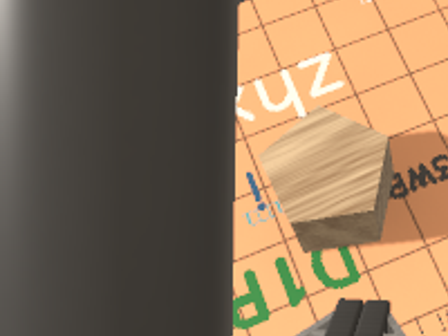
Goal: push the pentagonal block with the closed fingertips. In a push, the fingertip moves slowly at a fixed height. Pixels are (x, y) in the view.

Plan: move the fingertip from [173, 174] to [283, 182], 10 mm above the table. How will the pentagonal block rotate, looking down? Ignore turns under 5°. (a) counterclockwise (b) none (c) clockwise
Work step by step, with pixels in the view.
In the view, it goes mostly right.
The center of mass is at [331, 182].
The push's line passes through the center of mass.
Pushing right, through the center of mass, slides it with almost no turn.
Answer: b
